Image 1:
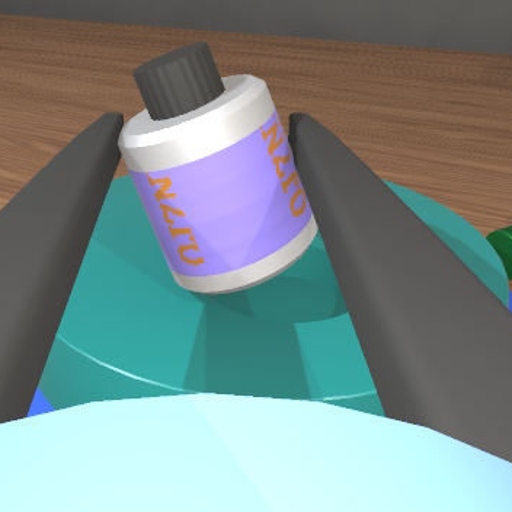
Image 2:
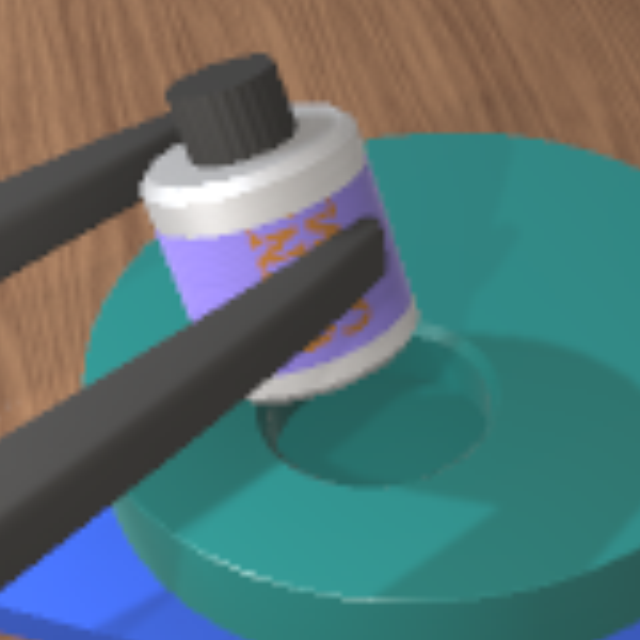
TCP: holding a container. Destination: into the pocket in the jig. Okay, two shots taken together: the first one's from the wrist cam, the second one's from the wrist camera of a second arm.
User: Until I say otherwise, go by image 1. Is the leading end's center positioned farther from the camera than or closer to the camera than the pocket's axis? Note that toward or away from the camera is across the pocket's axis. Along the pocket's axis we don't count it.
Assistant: Closer
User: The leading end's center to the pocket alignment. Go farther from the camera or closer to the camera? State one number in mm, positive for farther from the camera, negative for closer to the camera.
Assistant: 6
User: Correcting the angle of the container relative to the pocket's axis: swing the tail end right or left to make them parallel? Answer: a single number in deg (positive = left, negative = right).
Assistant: -21
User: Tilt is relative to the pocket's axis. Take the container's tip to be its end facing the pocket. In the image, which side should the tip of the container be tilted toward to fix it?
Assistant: Left
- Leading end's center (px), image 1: [247, 251]
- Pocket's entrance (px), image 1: [282, 271]
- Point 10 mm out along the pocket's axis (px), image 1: [283, 235]
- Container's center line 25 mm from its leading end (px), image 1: [211, 160]
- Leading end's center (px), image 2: [319, 354]
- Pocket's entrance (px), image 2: [378, 399]
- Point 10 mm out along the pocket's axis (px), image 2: [373, 358]
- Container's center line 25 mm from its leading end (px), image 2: [273, 227]
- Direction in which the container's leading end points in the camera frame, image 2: [0.26, 0.82, 0.51]
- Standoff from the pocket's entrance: 8 mm
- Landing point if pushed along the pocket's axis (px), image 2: [324, 387]
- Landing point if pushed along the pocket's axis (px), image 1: [247, 281]
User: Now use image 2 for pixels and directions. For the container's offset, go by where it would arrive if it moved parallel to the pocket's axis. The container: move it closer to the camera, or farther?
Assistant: Closer
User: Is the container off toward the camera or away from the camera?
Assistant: away from the camera
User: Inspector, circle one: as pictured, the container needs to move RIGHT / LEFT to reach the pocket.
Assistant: Right
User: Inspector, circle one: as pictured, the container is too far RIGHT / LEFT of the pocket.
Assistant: Left
